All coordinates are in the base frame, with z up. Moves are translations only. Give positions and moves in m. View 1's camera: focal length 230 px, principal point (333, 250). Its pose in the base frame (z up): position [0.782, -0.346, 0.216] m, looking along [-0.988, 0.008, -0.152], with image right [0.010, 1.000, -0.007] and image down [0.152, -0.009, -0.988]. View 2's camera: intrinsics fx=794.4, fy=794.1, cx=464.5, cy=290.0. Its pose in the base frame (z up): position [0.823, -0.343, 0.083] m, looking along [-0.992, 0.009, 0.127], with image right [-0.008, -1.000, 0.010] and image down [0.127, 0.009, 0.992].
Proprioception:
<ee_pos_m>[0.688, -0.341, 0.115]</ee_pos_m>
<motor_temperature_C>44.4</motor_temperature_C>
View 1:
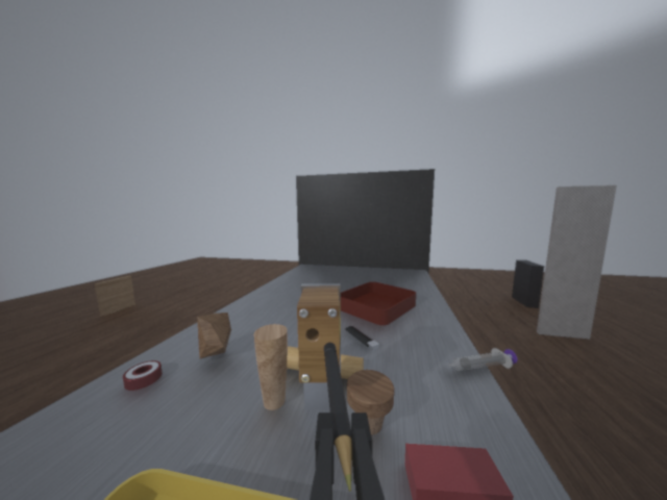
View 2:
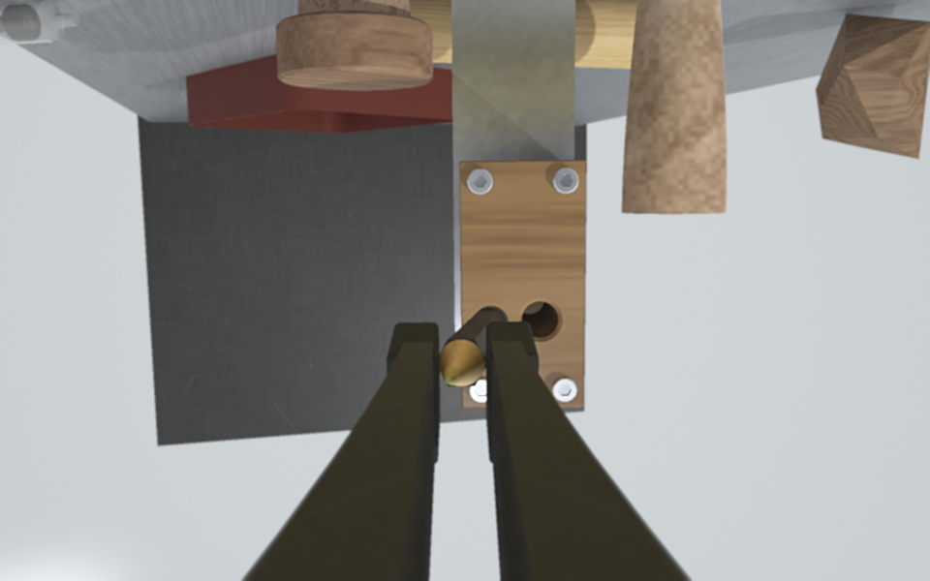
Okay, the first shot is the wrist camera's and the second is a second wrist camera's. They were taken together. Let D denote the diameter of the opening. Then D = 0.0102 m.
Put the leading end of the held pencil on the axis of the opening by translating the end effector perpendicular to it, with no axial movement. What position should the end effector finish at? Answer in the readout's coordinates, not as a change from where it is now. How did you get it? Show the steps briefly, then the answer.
Now at [0.688, -0.341, 0.115]
Move by [0.000, -0.014, 0.002]
x: 0.688 + 0.000 = 0.688
y: -0.341 - 0.014 = -0.355
z: 0.115 + 0.002 = 0.117
Answer: [0.688, -0.355, 0.117]

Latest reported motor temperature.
44.4 C
